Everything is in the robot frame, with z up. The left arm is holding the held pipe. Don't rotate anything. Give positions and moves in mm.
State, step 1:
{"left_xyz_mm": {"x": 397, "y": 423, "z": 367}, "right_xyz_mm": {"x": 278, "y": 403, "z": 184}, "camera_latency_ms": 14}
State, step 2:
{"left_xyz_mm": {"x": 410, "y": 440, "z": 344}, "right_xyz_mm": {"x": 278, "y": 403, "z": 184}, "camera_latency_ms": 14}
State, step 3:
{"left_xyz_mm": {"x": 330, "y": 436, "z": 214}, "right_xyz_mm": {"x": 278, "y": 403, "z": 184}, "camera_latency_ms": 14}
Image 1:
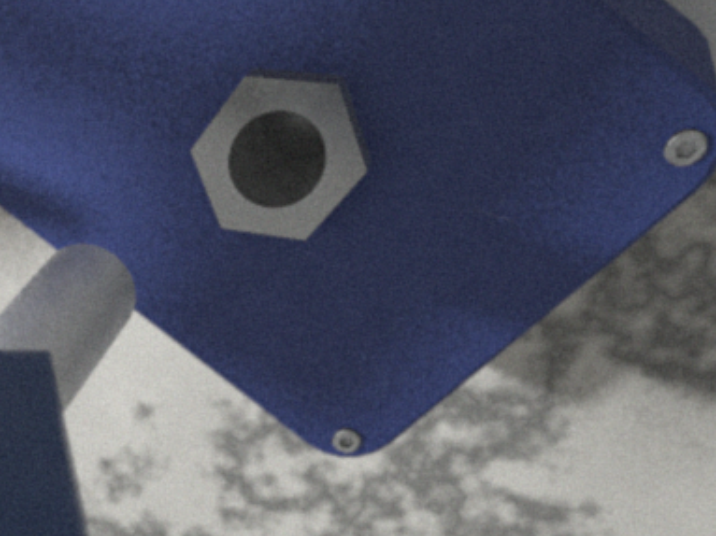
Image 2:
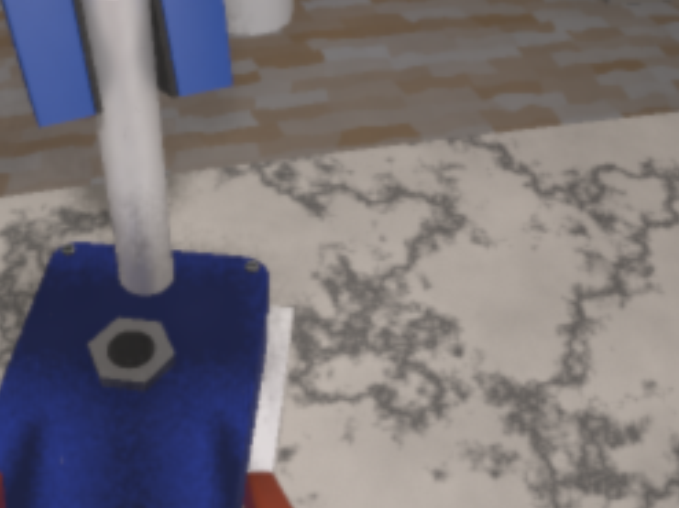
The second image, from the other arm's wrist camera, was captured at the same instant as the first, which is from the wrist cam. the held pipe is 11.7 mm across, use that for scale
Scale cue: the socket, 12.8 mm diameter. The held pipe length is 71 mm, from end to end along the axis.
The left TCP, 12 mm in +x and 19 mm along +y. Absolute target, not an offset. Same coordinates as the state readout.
{"x": 342, "y": 455, "z": 214}
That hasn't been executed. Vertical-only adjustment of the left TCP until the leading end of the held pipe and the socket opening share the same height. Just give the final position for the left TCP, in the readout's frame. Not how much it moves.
{"x": 330, "y": 436, "z": 175}
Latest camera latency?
14 ms
